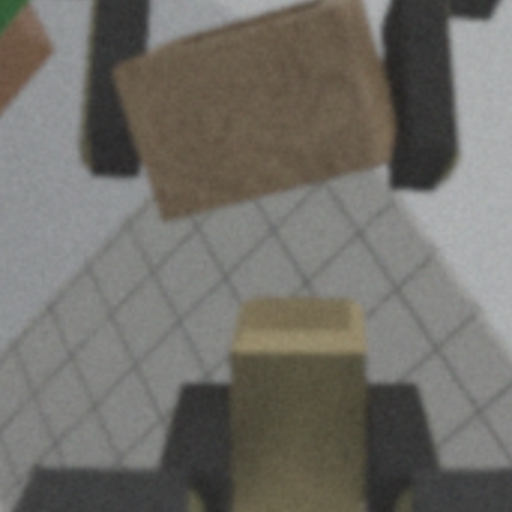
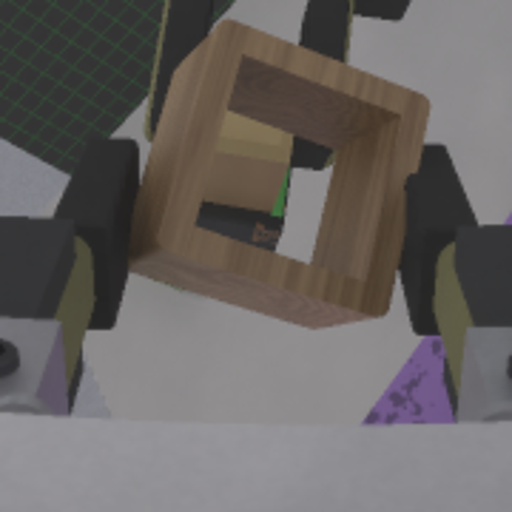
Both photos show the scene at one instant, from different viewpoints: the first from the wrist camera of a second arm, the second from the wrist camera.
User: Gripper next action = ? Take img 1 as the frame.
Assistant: Tilt the held workpiece's rear end 16.4° right, pivoting on its leading end. Twist it 5.5° counterclockwise, as seen from its rear end. Shift the held workpiece 19.3 mm towards the camera. Then guide it straight on.

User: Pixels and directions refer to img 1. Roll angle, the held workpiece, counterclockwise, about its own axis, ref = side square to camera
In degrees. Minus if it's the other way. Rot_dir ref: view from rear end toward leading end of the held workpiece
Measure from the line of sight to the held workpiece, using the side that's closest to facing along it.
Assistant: -11.0

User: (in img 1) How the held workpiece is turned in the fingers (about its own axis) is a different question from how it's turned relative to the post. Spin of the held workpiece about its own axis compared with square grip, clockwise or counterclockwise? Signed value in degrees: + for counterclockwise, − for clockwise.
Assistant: -13.7
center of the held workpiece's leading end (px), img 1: [287, 167]
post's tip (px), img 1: [299, 313]
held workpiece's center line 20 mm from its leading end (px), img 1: [245, 28]
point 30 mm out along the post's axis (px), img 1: [299, 74]
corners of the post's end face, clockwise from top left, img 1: [253, 296], [348, 297], [350, 331], [246, 330]
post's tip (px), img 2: [247, 102]
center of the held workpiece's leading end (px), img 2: [247, 198]
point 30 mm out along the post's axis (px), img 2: [260, 29]
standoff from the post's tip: 14.5 mm
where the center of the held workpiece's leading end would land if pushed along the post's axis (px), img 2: [241, 220]
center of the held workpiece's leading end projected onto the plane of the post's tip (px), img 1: [287, 267]
